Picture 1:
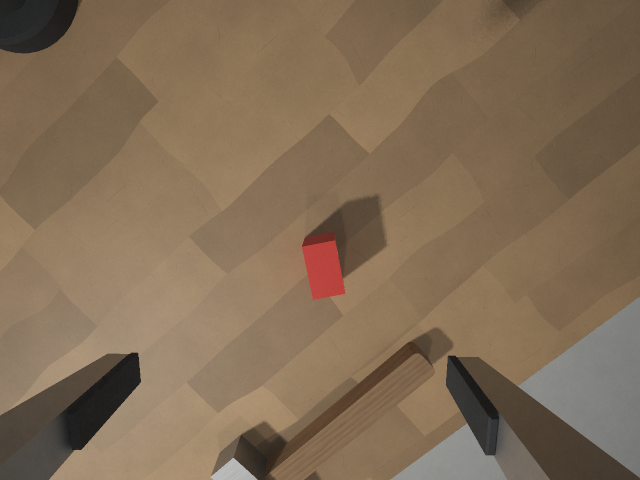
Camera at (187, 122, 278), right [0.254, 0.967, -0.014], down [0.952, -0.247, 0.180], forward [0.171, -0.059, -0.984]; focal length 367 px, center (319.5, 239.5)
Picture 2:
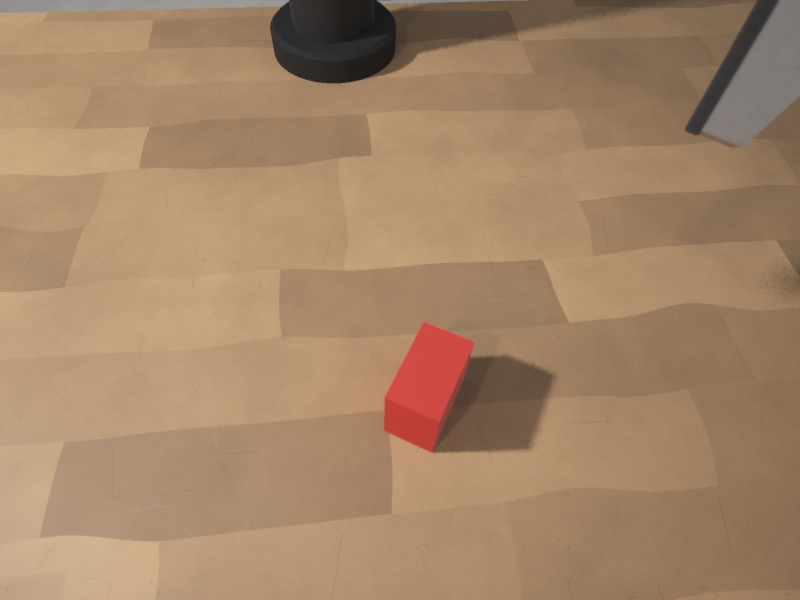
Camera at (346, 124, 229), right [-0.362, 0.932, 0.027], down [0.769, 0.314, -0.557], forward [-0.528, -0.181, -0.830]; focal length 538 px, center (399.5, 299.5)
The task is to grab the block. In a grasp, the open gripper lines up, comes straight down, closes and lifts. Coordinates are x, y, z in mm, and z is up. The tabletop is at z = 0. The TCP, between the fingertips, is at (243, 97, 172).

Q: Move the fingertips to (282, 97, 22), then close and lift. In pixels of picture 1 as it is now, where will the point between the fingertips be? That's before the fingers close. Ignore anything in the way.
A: (324, 308)

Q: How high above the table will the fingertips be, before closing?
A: 22 mm

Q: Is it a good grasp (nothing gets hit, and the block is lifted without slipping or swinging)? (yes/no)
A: no

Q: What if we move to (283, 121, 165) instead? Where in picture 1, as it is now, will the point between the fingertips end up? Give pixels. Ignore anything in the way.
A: (390, 447)

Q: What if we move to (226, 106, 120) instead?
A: (312, 268)

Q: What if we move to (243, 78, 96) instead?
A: (269, 300)

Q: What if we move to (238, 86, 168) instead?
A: (255, 356)

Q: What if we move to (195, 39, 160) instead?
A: (92, 262)

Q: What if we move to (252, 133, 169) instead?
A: (407, 362)

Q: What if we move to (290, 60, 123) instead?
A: (252, 420)

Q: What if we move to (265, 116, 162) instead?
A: (364, 397)
